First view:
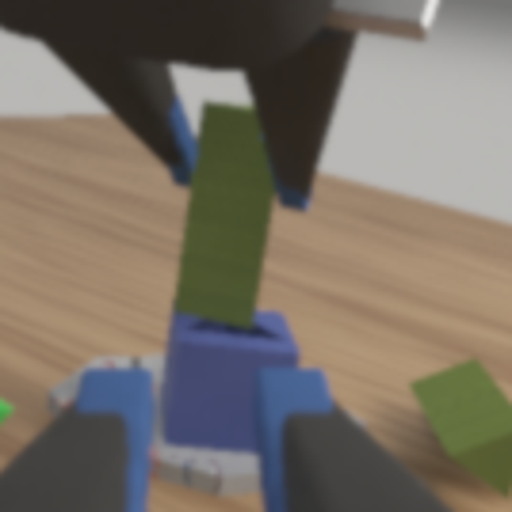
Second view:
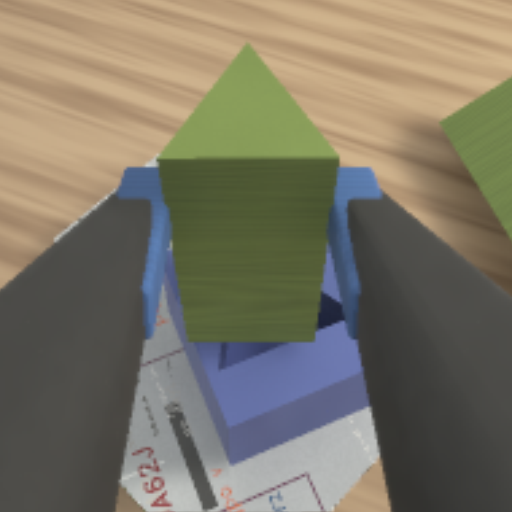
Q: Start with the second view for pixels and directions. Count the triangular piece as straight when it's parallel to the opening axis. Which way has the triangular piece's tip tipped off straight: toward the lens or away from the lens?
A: Toward the lens, by 3°.
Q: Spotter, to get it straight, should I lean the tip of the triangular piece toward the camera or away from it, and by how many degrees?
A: Away from the camera, 3°
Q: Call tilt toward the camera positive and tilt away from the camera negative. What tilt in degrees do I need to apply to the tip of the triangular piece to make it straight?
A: -3°
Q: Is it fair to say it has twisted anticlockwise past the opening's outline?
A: No
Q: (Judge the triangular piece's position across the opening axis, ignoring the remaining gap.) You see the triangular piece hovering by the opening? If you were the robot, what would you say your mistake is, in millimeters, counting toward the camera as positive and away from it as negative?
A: +2 mm
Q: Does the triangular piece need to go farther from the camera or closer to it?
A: Farther from the camera, by 2 mm.
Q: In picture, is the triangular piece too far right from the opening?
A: No
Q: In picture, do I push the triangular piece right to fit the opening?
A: Yes
